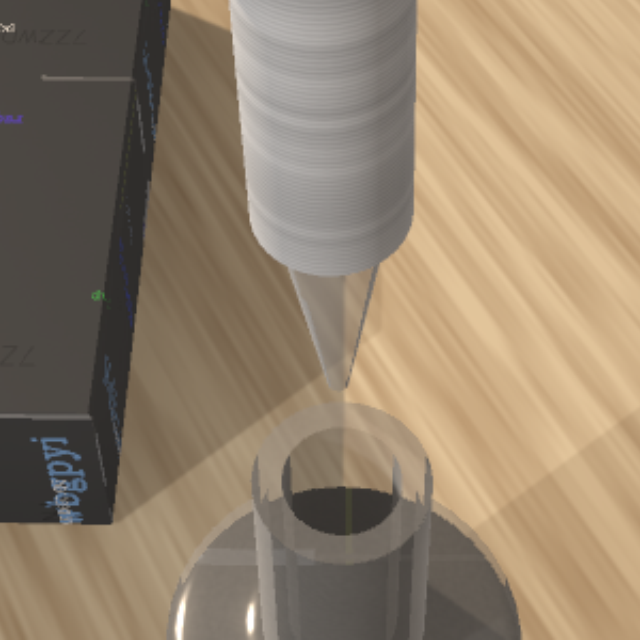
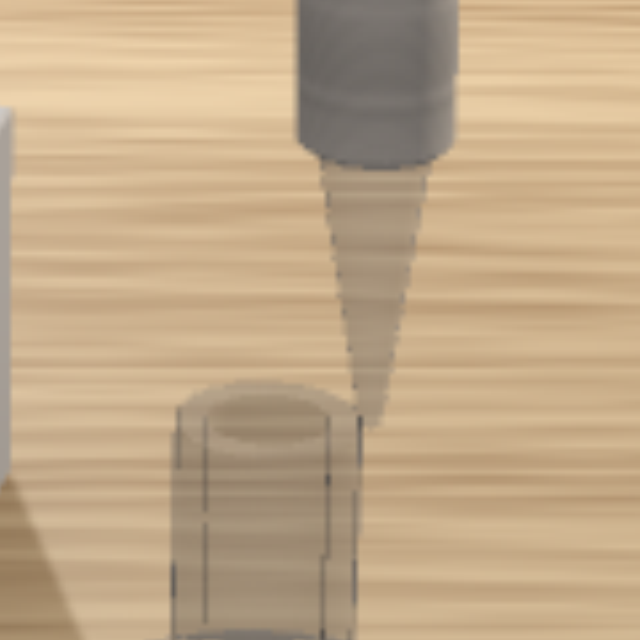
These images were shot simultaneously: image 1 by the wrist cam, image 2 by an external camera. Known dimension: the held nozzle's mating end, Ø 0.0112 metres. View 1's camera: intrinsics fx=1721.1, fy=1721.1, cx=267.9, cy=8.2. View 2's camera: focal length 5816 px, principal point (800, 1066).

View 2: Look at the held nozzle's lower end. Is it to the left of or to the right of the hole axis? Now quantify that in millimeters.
10.0 mm right
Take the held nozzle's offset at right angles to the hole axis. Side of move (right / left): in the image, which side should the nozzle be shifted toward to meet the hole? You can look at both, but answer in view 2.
Left
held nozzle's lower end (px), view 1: (338, 382)
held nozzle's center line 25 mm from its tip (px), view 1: (332, 240)
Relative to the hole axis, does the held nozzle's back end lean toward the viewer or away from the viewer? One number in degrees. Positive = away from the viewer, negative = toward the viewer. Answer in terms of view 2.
+1
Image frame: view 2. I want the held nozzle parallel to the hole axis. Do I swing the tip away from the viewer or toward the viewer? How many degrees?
1° away
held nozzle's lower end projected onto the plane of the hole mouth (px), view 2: (369, 439)
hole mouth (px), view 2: (269, 419)
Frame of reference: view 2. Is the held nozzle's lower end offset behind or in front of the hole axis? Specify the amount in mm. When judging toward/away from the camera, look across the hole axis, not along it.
3.8 mm in front
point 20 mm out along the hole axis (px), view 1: (340, 368)
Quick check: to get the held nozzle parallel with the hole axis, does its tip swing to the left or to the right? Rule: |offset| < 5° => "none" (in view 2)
none
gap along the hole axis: 1.7 mm
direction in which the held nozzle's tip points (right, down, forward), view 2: [-0.05, 0.87, 0.48]
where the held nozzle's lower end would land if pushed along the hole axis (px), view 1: (338, 391)
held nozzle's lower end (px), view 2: (369, 423)
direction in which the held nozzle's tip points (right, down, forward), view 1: [0.05, 0.70, 0.71]
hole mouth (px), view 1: (341, 480)
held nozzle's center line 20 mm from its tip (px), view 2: (373, 233)
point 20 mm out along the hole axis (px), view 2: (274, 231)
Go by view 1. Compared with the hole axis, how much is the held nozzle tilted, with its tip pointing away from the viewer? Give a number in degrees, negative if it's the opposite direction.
+1
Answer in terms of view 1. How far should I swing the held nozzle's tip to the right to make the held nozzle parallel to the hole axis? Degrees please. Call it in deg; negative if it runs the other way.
-1
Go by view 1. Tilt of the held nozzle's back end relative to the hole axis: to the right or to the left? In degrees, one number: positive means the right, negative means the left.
-1
